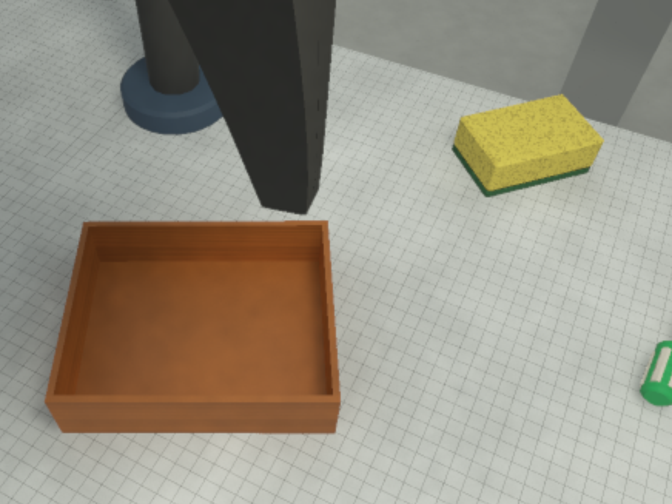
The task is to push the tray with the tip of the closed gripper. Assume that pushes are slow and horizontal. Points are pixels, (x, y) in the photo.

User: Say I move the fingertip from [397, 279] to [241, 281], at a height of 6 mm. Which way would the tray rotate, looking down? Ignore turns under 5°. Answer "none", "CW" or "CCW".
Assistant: CCW
